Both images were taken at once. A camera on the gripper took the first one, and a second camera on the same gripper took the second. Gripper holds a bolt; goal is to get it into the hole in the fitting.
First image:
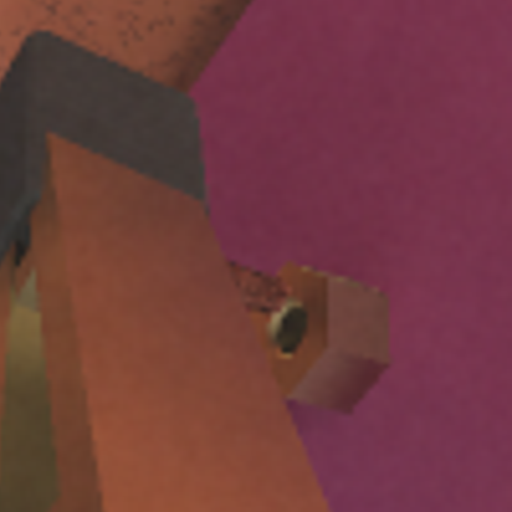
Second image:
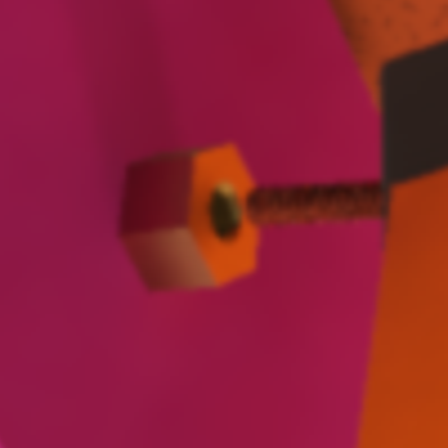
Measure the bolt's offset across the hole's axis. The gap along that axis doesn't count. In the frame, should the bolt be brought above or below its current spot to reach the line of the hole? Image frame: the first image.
Below

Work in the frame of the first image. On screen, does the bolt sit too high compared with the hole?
Yes

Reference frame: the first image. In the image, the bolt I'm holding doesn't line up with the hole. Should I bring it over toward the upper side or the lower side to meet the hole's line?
lower

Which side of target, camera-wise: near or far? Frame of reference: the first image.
Far.

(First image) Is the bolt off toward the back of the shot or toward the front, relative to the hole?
Toward the back
